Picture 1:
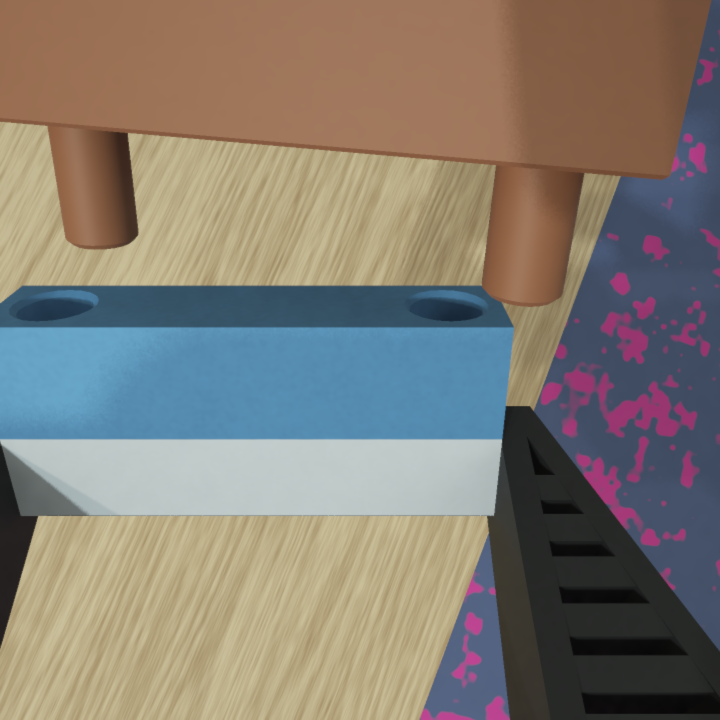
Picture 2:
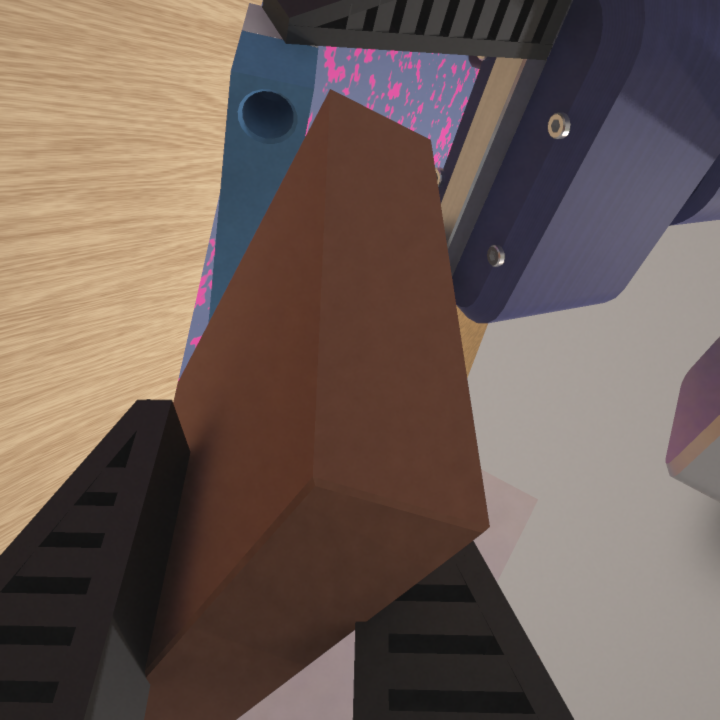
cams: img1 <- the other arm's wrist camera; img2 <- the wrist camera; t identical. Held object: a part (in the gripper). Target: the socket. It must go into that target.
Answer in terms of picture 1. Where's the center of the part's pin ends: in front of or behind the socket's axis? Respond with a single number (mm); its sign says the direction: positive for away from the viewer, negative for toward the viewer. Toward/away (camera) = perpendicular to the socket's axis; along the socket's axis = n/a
-7

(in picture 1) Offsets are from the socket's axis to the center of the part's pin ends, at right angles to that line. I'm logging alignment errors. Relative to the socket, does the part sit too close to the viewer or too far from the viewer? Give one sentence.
It sits too close to the viewer.

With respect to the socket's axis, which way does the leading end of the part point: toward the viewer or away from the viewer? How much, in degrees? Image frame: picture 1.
1 degree away

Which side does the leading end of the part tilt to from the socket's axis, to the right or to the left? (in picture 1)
left

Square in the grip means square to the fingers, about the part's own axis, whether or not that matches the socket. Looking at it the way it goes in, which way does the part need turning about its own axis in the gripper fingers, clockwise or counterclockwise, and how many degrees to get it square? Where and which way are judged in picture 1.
28° counterclockwise

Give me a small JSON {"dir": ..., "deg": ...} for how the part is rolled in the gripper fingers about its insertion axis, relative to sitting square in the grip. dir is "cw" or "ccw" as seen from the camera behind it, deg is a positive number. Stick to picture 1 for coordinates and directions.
{"dir": "cw", "deg": 28}

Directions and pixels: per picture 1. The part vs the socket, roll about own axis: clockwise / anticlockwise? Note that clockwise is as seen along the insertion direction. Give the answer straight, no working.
clockwise

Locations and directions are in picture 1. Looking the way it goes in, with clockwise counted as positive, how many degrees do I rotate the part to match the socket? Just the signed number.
-15

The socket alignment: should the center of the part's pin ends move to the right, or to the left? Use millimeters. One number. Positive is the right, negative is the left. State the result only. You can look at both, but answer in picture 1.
-5

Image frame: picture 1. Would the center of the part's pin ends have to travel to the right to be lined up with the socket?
no
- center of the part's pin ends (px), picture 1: x=297, y=265
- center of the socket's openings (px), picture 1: x=250, y=304
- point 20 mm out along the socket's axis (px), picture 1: x=235, y=111
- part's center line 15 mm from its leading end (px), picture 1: x=296, y=102
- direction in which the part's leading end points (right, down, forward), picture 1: [-0.04, 0.89, 0.45]
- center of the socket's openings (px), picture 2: x=252, y=226
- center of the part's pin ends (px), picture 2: x=289, y=230
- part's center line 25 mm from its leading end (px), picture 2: x=278, y=337
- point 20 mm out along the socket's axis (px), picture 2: x=238, y=305
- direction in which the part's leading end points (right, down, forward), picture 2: [-0.01, -0.73, 0.68]
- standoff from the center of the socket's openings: 7 mm
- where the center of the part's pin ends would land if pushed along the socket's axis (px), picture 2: x=292, y=206
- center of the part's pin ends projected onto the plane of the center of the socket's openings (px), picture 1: x=299, y=327

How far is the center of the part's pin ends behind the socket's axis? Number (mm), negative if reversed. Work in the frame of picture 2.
-6

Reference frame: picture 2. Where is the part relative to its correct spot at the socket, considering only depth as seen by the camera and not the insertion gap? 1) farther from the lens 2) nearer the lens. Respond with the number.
2
